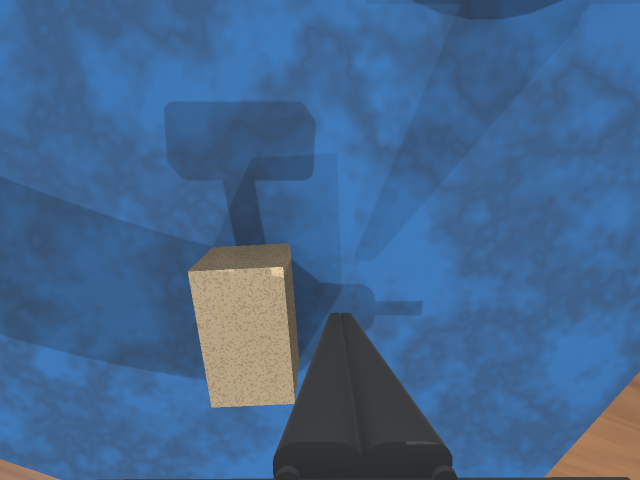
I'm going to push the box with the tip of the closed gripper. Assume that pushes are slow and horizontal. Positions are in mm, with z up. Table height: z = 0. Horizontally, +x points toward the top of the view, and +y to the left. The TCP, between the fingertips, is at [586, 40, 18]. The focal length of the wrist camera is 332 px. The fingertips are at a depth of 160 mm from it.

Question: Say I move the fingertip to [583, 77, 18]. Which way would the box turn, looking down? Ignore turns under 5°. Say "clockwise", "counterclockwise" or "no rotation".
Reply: no rotation
